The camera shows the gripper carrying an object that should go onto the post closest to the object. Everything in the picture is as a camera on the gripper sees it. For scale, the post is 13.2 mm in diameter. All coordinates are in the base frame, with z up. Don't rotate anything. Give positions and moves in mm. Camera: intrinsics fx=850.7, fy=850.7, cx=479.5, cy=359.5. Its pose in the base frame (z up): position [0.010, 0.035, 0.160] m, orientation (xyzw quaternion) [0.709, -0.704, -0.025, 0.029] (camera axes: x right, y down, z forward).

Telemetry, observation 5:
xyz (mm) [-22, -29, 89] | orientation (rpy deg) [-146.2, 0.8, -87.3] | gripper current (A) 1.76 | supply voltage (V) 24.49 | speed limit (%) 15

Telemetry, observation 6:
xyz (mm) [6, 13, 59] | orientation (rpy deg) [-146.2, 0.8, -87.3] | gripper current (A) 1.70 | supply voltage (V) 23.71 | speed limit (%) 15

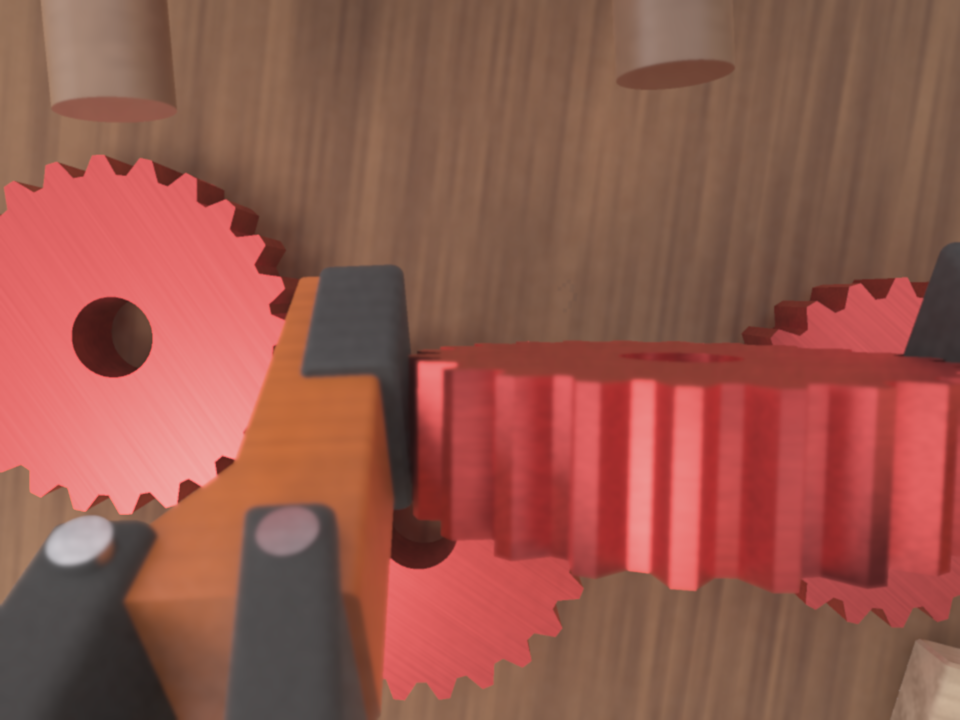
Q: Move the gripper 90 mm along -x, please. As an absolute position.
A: [-84, 13, 59]
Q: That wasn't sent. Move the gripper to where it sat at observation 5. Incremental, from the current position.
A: [-28, -42, 30]
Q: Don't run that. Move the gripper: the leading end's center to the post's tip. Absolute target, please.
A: [38, 13, 55]
